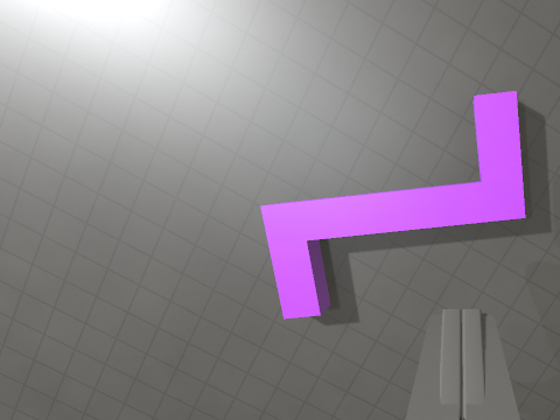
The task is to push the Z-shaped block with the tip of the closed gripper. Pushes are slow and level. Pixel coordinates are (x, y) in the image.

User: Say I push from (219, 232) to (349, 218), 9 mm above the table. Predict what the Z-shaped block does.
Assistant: It slides along with almost no turn.
